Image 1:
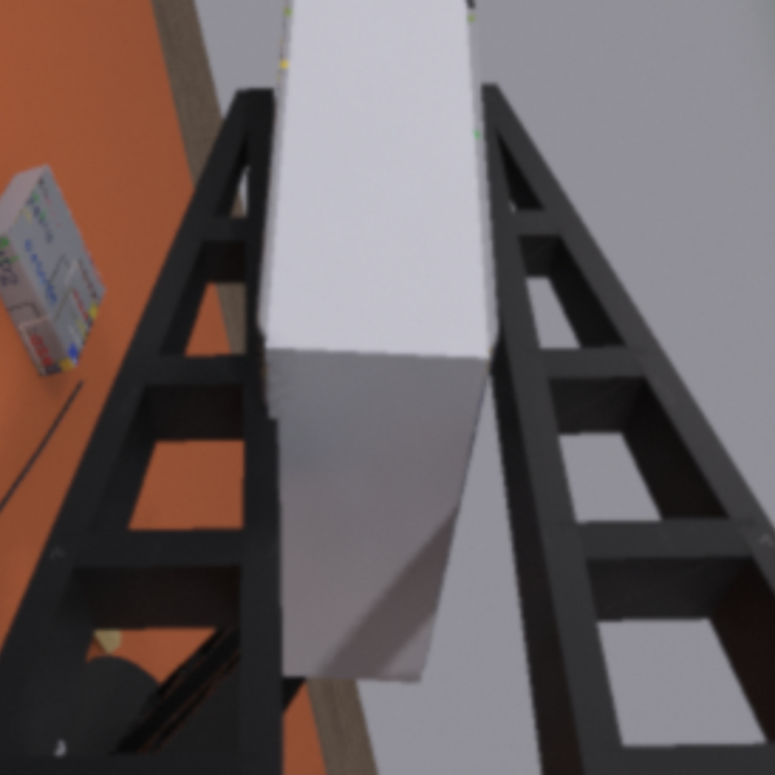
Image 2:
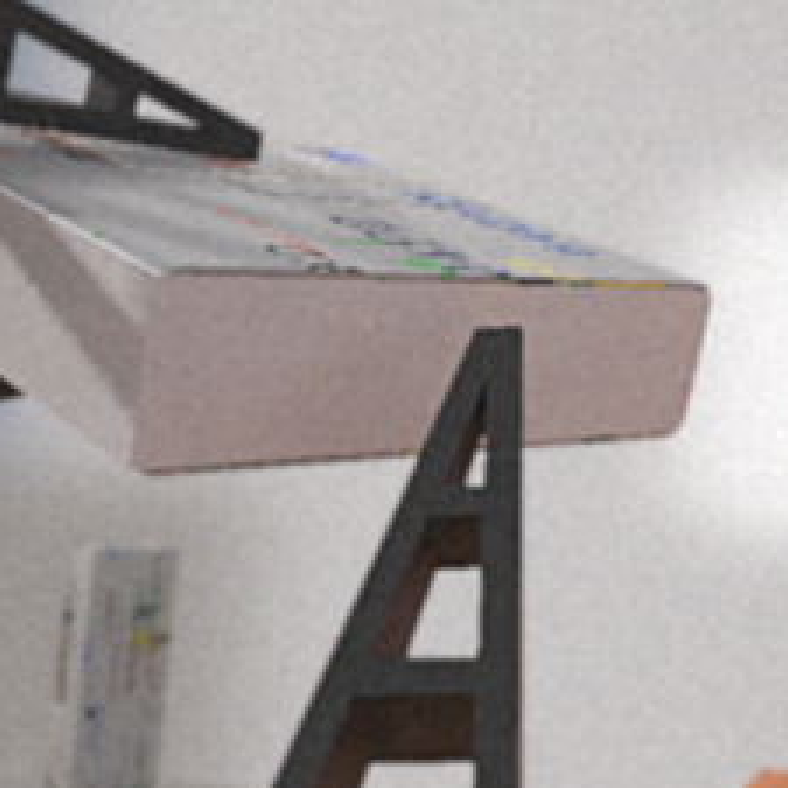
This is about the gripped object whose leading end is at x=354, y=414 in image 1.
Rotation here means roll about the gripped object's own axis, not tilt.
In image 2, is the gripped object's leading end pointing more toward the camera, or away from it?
Toward
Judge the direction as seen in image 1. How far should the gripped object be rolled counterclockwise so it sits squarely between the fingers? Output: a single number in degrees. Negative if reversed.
4
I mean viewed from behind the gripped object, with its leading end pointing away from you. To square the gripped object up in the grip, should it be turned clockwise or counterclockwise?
Counterclockwise
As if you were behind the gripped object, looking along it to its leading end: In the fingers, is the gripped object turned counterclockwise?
No
